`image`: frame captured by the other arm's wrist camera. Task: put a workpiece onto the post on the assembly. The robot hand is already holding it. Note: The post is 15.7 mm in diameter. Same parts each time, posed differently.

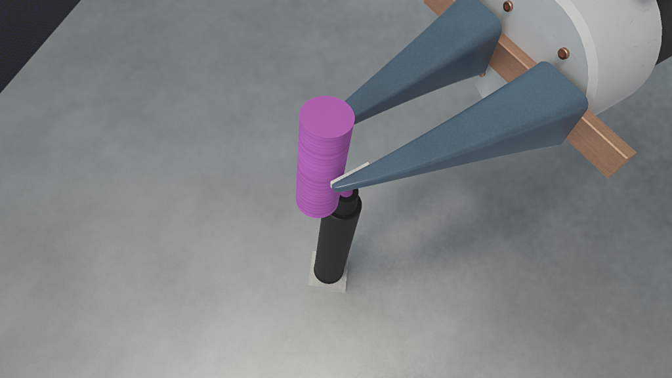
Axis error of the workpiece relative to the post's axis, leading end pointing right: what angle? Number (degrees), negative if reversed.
0
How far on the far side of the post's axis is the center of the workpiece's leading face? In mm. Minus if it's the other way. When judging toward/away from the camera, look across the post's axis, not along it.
-22.7

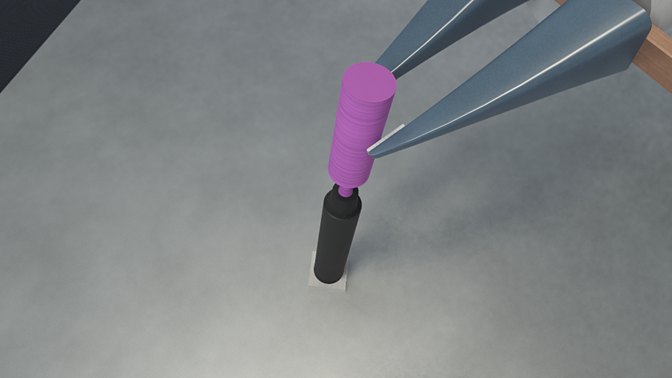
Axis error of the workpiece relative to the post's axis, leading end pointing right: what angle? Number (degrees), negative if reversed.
-1
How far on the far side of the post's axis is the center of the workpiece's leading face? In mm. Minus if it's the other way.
-8.1

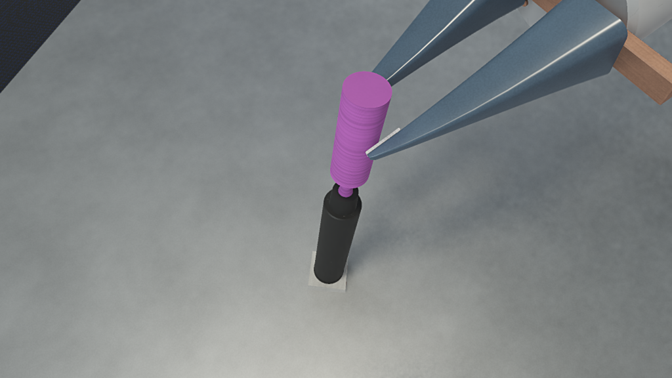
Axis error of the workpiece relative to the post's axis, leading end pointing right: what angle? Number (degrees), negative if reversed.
0
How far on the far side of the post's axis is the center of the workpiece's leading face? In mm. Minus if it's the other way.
0.0

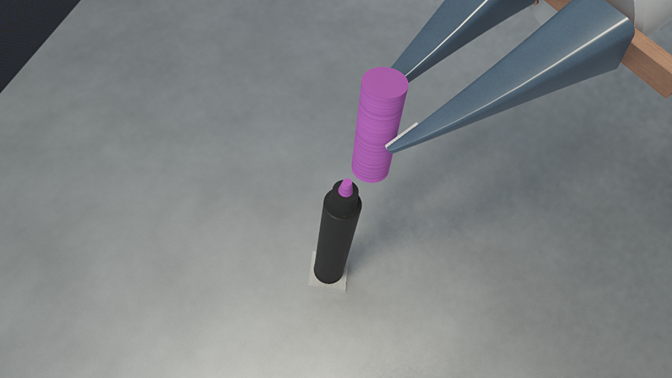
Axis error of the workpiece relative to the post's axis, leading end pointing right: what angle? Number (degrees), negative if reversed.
4
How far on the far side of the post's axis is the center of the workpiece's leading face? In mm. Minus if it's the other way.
9.9

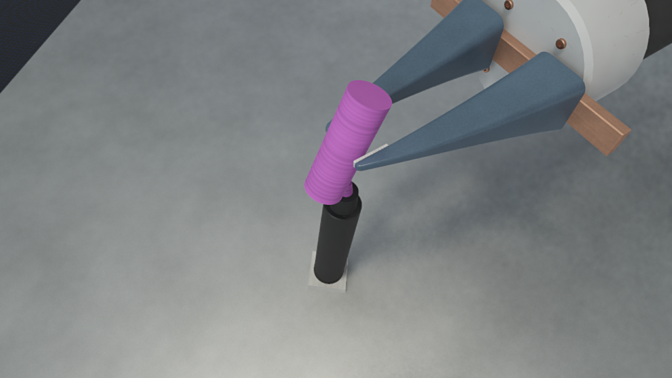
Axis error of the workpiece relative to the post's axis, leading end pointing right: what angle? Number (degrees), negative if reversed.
-13
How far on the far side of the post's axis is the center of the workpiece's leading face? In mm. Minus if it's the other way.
-11.6

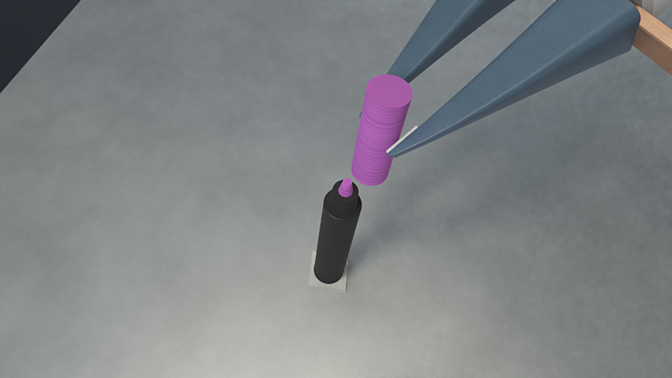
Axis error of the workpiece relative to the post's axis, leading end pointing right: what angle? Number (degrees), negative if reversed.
1
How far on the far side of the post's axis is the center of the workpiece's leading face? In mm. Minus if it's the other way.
10.2

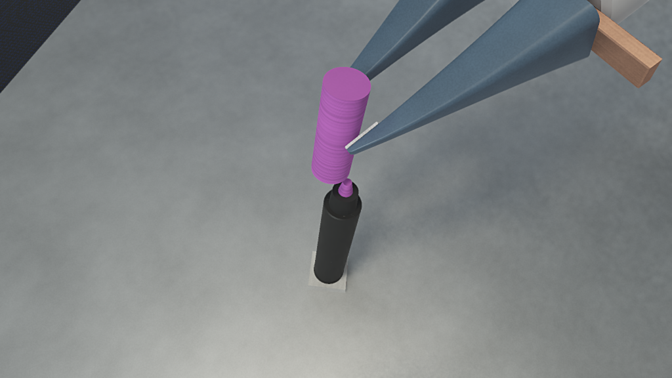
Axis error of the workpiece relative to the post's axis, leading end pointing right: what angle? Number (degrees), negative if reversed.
-1
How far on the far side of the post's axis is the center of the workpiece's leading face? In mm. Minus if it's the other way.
2.4

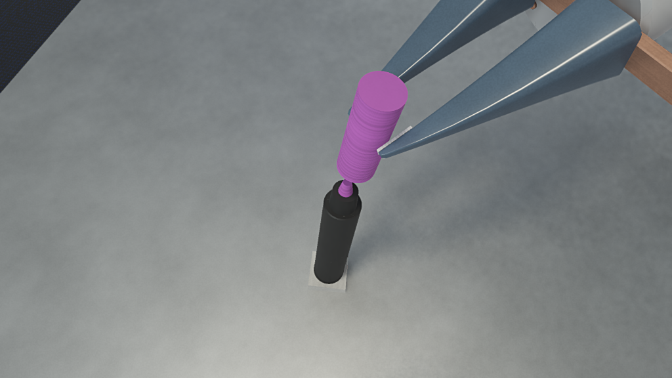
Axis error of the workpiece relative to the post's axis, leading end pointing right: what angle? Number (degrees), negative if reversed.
-4
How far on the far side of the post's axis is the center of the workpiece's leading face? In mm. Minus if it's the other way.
2.2
